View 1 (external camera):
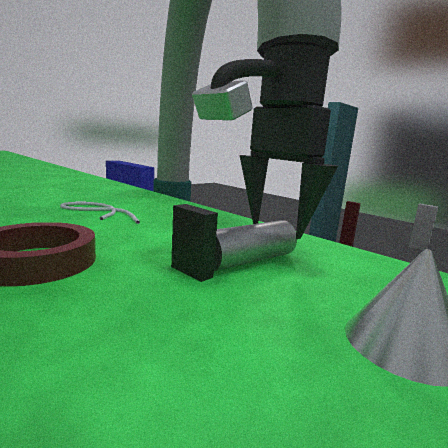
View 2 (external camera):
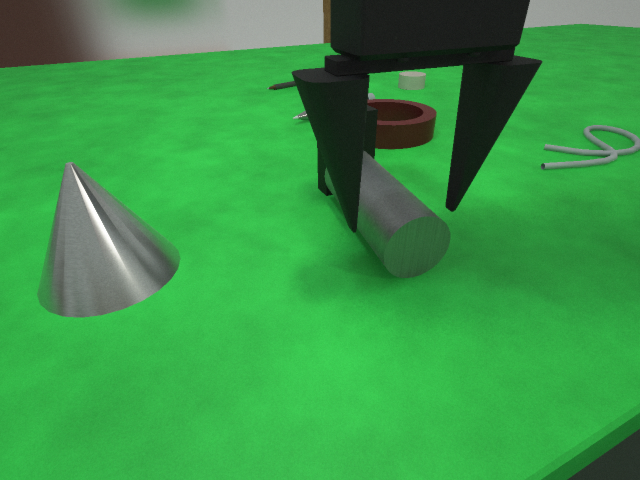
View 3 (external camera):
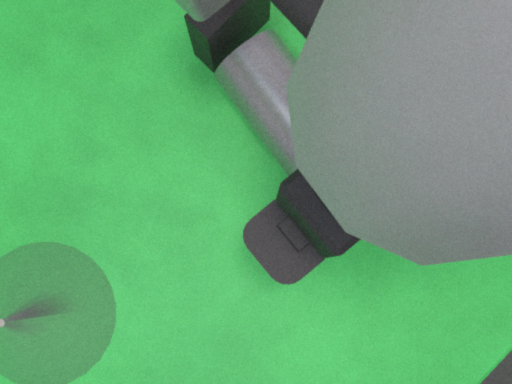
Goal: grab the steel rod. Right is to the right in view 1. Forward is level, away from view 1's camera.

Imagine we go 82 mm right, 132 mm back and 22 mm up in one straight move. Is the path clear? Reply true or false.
false
